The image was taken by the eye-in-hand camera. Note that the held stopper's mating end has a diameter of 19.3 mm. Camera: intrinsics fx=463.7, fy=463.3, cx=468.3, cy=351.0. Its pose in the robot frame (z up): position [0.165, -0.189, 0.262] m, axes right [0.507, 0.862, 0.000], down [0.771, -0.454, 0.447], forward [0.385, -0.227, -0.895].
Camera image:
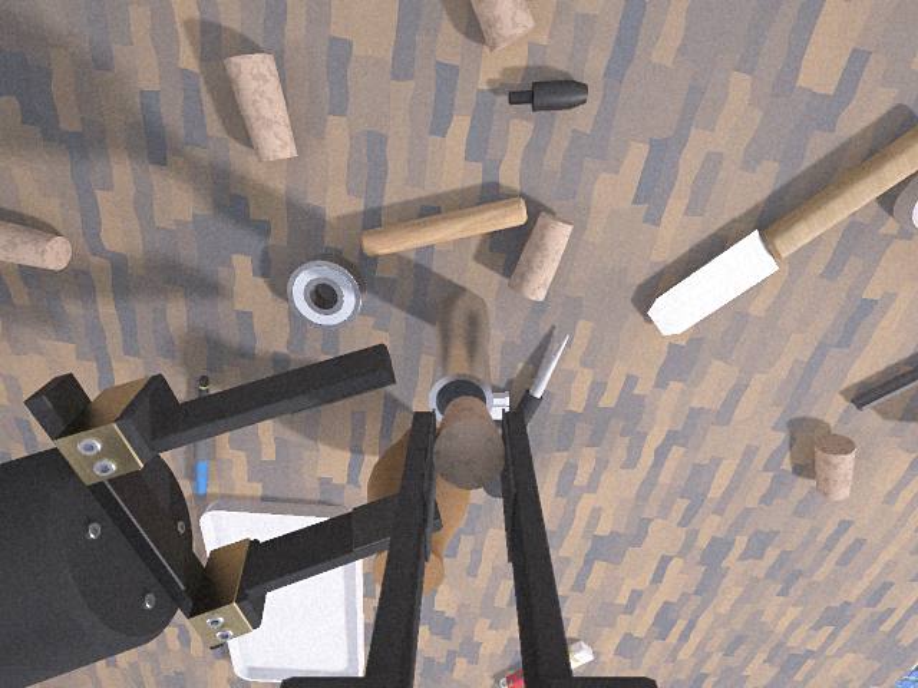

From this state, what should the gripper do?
Swing the held stopper's back end 20.3° away from the viewer, pivoting on its tip. Move the held stopper 2.3 mm to the left. Then push it straight in.
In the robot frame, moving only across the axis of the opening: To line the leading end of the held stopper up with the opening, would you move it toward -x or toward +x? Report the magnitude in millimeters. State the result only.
-x, 0.9 mm
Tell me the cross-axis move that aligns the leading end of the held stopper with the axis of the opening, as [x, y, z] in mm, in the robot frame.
[-0.9, -2.1, 0.0]
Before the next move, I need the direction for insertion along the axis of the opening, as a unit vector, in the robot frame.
[0.00, 0.00, -1.00]
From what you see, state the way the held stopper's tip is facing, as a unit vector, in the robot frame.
[0.29, -0.19, -0.94]
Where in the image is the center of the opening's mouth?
[461, 401]
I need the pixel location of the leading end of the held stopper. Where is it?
[466, 419]
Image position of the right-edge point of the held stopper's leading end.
[490, 419]
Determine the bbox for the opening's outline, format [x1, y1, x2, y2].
[435, 379, 486, 422]
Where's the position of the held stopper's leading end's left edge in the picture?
[443, 418]
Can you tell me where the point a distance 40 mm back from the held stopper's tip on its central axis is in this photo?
[469, 454]
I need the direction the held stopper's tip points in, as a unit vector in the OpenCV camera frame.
[-0.02, -0.11, 0.99]
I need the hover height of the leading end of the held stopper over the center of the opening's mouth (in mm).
12.1 mm
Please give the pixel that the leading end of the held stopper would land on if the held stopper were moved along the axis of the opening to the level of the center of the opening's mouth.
[466, 401]
